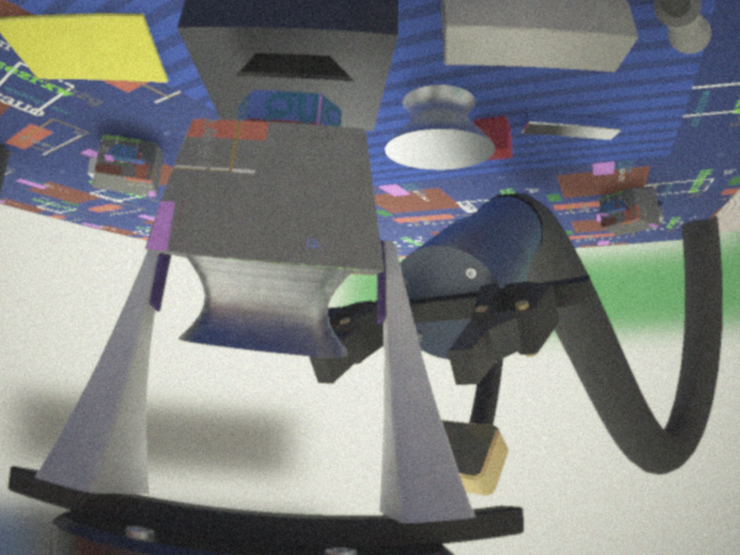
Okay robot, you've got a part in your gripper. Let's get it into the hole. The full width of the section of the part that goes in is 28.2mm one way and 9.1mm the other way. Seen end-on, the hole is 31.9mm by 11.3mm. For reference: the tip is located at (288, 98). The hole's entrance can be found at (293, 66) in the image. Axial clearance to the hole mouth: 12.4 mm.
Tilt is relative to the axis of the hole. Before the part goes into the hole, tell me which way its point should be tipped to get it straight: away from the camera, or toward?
Away

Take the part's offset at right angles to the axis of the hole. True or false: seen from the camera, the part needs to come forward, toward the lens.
False

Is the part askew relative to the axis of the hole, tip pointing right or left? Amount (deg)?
0.8° right

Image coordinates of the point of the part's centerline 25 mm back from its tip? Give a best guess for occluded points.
(277, 192)

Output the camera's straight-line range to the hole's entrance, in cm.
13.0 cm

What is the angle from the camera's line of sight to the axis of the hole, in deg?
59.1

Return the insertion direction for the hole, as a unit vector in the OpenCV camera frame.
[0.05, -0.97, 0.24]

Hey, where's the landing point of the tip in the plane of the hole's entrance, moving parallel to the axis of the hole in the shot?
(292, 58)
